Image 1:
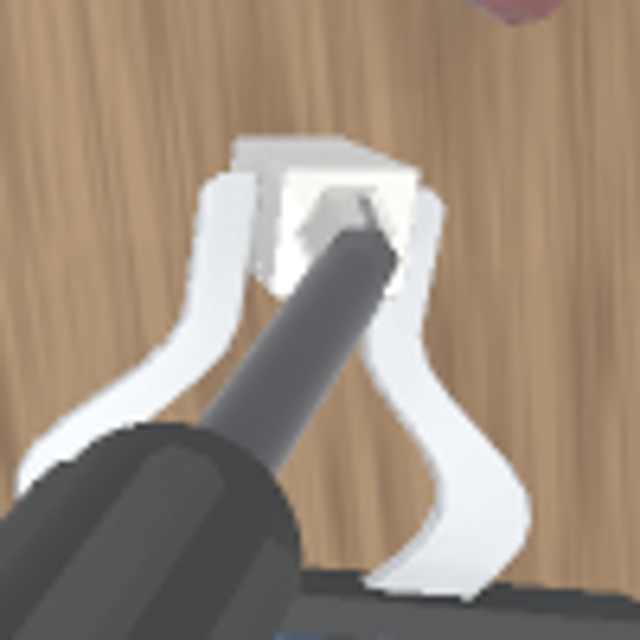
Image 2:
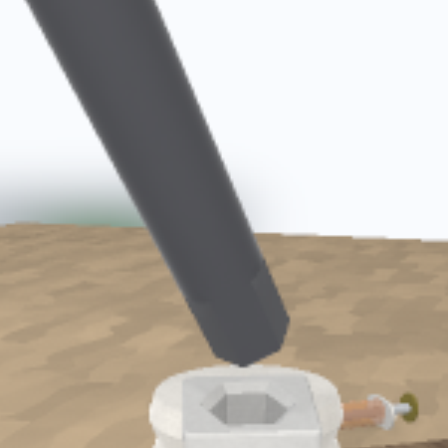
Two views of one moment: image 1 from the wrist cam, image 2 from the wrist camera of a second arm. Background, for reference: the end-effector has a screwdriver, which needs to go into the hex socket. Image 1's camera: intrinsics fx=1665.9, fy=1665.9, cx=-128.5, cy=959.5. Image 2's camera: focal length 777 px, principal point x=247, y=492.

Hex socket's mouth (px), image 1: x=345, y=234
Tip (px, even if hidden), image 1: x=361, y=262
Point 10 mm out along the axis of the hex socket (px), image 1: x=362, y=245
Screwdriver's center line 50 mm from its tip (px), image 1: x=251, y=427
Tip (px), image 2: x=254, y=342
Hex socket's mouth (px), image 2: x=248, y=402
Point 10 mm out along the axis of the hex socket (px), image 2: x=249, y=327
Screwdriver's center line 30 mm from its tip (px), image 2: x=134, y=90
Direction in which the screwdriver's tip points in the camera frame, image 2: [0.36, 0.61, 0.71]
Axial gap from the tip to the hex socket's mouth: 8.9 mm
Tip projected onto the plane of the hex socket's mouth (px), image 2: x=253, y=409
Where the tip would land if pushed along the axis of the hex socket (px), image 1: x=346, y=251
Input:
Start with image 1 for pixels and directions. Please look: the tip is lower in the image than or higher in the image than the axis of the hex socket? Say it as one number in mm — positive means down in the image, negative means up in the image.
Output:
2.0
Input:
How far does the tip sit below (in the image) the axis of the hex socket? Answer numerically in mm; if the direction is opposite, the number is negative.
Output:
2.0
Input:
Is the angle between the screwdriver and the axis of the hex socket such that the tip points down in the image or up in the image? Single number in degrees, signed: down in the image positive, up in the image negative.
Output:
-10.8
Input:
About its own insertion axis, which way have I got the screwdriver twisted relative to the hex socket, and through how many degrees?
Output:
Counterclockwise, through 8.3 degrees.
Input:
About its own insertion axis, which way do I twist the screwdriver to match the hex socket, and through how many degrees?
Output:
Clockwise, through 8.3 degrees.
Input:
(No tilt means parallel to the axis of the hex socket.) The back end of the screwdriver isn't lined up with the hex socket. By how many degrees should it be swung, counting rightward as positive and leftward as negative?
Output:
+22.6°
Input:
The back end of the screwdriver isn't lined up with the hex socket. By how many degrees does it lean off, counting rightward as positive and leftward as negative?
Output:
-22.6°
